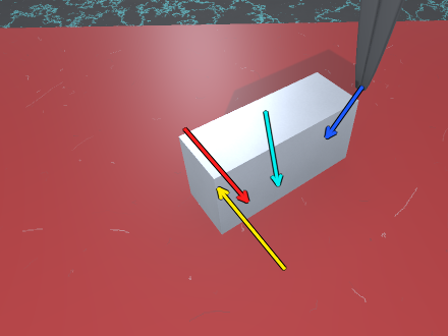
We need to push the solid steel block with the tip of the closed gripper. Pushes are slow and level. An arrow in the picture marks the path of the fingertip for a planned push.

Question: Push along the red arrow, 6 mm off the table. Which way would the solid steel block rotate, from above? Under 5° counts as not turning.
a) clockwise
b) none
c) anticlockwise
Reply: c
